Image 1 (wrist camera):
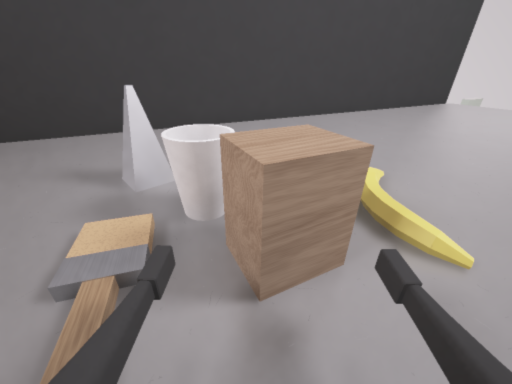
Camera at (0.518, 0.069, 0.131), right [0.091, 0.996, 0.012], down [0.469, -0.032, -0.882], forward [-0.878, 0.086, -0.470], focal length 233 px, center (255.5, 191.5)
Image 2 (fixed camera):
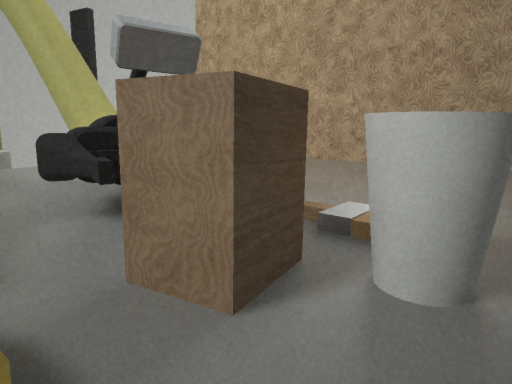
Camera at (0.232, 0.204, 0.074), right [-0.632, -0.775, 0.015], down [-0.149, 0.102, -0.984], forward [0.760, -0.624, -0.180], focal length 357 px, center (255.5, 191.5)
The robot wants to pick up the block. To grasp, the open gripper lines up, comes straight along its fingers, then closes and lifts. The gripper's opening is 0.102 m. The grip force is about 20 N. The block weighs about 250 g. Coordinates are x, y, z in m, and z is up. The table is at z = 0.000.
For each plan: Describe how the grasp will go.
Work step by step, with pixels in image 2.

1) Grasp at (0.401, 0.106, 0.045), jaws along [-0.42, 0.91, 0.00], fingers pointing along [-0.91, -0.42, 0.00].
Open fingertips: (125, 193) and (241, 169)
Their height above the table: 0.045 m
Way in: clear.
The fingers overlap it by 0.012 m from their tips.
Width at the pads: 0.072 m
Once gripped, the pads press on it head-on.
Weight: about 250 g
Center of mass: (221, 181)
The pads can hold that.
Answer: It's held firmly, and lifts cleanly.
